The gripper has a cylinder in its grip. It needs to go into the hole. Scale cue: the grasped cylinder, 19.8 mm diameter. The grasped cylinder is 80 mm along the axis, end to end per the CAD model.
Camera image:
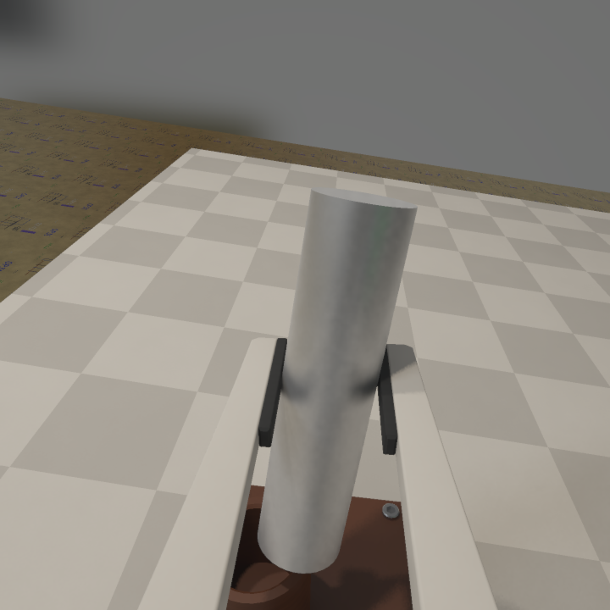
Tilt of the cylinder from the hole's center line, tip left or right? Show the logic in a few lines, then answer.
Tip at [299, 537]
50 mm back along its center line: [335, 346]
If it were straight, that would be at [299, 370]
The difference has a component of 40.8 px right
At about 5.11 px/mm, that's 40.8 / 5.11 = 8.0 mm
Its rear end leans asin(8.0 / 50) = 9° that way, so its tip points left
So: left
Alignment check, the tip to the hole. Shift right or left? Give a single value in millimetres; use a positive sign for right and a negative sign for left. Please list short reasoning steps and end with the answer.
Tip at [299, 537], hole at [255, 544]
Gap along the axis ≈ 4.6 mm
Pushed straight in, it lands at [298, 549]
Its miss has a component of 43.7 px right
Scale that way ≈ 4.13 px/mm
Offset = 43.7 / 4.13 = 10.6 mm
So: -10.6
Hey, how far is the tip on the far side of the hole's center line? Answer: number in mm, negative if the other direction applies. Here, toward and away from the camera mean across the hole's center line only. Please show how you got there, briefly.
Tip at [299, 537], hole at [255, 544]
Gap along the axis ≈ 4.6 mm
Pushed straight in, it lands at [298, 549]
Its miss has a component of 7.7 px towards the camera
Scale that way ≈ 3.84 px/mm
Offset = 7.7 / 3.84 = 2.0 mm
So: -2.0
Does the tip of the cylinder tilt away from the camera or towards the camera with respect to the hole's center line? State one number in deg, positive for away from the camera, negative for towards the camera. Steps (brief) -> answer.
Tip at [299, 537]
50 mm back along its center line: [335, 346]
If it were straight, that would be at [299, 370]
The difference has a component of 28.5 px away from the camera
At about 3.12 px/mm, that's 28.5 / 3.12 = 9.1 mm
Its rear end leans asin(9.1 / 50) = 10° that way, so its tip points towards the camera
So: -10
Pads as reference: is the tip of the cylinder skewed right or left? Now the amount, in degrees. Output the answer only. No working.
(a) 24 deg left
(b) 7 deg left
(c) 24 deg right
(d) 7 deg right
b
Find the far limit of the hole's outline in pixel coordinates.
[255, 506]
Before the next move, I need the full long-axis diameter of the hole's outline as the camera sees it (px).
91
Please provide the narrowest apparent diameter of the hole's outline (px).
82
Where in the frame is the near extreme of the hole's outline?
[254, 589]
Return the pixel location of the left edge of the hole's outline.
[209, 547]
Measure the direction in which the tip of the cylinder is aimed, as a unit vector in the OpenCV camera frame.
[-0.15, 0.93, 0.32]
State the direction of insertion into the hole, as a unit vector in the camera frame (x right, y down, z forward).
[-0.01, 0.86, 0.51]
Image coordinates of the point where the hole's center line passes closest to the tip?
[254, 533]
